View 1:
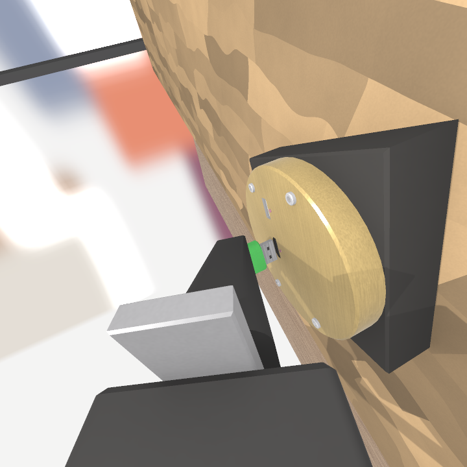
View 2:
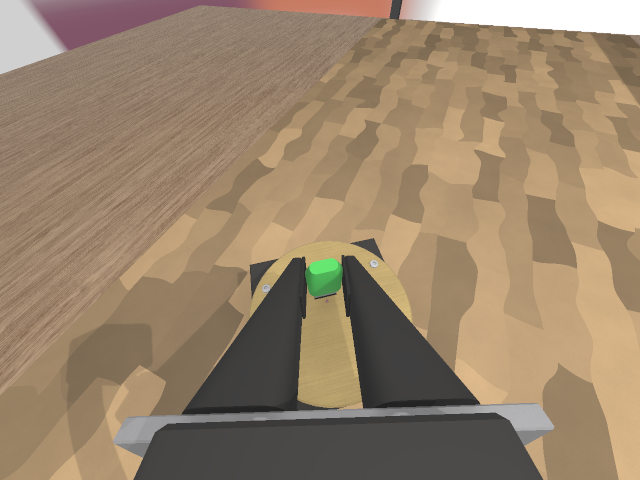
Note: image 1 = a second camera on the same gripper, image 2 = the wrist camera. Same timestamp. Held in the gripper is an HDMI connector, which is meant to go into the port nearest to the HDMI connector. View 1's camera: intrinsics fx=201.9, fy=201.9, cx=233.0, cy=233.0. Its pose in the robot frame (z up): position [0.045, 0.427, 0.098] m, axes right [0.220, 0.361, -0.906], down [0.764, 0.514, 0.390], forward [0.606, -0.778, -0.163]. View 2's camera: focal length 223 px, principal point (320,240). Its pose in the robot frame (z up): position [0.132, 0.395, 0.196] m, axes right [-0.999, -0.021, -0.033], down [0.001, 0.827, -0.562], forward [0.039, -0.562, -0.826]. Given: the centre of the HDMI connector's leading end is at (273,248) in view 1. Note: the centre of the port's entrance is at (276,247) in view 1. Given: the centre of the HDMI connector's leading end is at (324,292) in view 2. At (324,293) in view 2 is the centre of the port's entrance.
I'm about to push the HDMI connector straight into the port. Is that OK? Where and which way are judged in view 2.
Yes. It's lined up and straight, so guide it straight in.
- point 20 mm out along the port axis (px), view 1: (247,260)
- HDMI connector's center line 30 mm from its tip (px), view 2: (324,271)
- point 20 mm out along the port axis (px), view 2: (324,280)
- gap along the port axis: 1.9 mm
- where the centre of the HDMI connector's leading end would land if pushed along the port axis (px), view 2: (324,293)
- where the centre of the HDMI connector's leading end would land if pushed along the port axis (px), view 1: (276,247)
